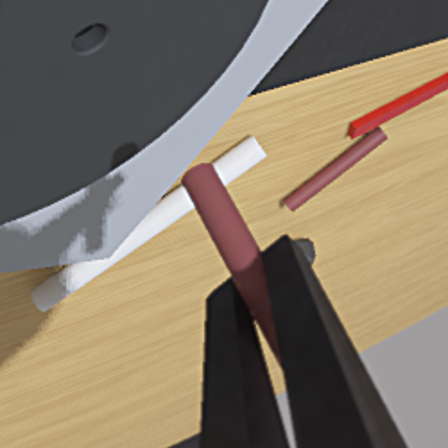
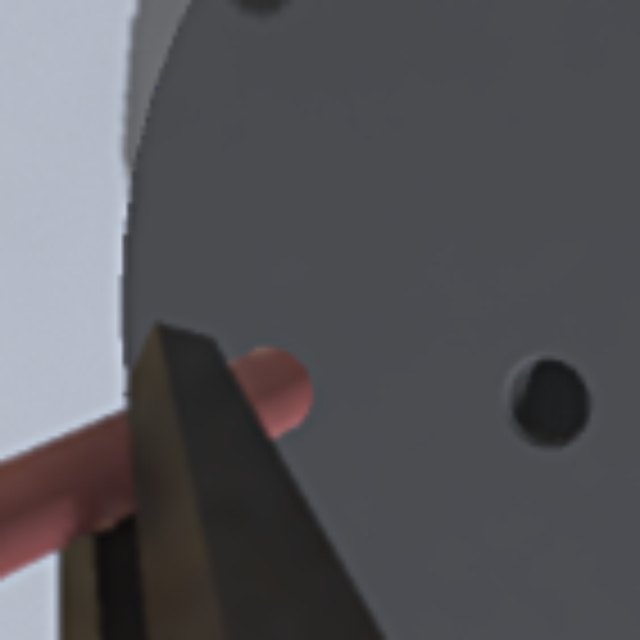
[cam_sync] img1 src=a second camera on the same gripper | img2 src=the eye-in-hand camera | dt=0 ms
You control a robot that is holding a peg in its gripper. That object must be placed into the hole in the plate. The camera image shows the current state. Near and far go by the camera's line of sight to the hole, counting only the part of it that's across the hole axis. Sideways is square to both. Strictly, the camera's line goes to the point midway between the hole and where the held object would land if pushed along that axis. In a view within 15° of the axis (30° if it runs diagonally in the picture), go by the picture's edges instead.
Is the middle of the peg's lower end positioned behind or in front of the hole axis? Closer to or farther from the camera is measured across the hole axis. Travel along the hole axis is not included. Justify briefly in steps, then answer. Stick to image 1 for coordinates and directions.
Image 1: tip at [197, 174], hole at [90, 39]
Image 2: tip at [272, 389], hole at [546, 401]
Let g be the gap along the axis, d the offset away from image 1's camera, and s the offset to the right in image 1
s ≈ 3.3 mm
In image 1 it looks 34.5 mm out along the axis: 0.82 g + 0.57 d - 0.01 s = 34.5
In image 2 it looks -11.1 mm across the axis (down is positive): -0.95 d + 0.32 s = -11.1
Solving: g = 33.2 mm, d = 12.8 mm
So: Behind
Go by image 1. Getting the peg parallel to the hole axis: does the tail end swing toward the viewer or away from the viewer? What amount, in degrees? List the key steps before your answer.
Tip at [197, 174]
30 mm back along its center line: [264, 297]
If it were straight, that would be at [276, 294]
The difference has a component of 3.4 px toward the viewer
At about 1.34 px/mm, that's 3.4 / 1.34 = 2.5 mm
Its tail end leans asin(2.5 / 30) = 5° that way, so its tip points away from the viewer
So: 5° away
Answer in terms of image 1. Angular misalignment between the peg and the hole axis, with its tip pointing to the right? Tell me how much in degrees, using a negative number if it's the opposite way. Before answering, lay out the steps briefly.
Tip at [197, 174]
30 mm back along its center line: [264, 297]
If it were straight, that would be at [276, 294]
The difference has a component of 11.1 px to the left
At about 5.3 px/mm, that's 11.1 / 5.3 = 2.1 mm
Its tail end leans asin(2.1 / 30) = 4° that way, so its tip points to the right
So: 4
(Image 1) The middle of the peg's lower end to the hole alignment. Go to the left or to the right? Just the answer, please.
Left
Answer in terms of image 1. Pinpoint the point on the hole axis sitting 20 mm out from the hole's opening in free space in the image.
[135, 109]
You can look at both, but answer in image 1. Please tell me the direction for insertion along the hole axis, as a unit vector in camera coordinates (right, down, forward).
[-0.48, -0.74, 0.47]
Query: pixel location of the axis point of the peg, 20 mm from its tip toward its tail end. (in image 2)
[171, 438]
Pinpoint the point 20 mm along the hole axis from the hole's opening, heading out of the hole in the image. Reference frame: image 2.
[460, 443]
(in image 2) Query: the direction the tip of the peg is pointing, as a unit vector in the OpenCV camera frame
[0.55, -0.07, 0.83]
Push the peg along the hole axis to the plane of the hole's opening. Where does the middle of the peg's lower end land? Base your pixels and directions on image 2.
[436, 329]
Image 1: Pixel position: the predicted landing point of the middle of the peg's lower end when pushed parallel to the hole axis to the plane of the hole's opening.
[121, 59]
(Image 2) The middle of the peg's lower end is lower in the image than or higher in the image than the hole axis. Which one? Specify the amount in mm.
10.7 mm higher
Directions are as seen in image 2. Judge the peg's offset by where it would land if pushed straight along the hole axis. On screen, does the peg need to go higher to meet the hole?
No
